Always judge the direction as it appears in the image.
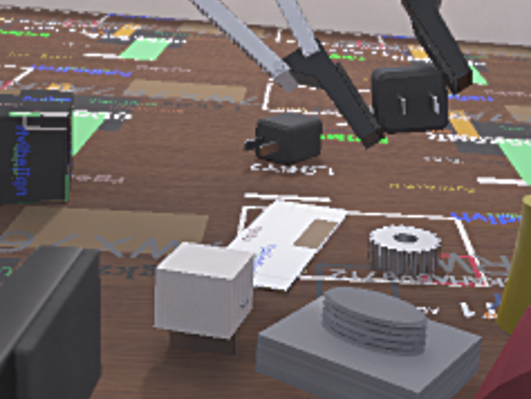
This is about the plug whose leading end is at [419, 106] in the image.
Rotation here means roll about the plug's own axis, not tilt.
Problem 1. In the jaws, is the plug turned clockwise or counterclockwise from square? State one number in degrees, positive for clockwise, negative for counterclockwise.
27.8
